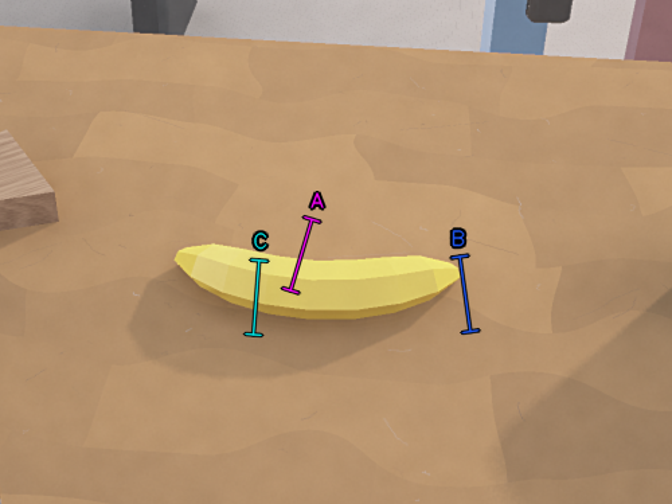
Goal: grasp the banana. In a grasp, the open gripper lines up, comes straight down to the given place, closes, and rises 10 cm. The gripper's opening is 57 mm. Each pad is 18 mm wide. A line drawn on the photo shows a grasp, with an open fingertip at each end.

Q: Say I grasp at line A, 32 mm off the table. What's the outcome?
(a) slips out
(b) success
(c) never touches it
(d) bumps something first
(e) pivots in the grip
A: c
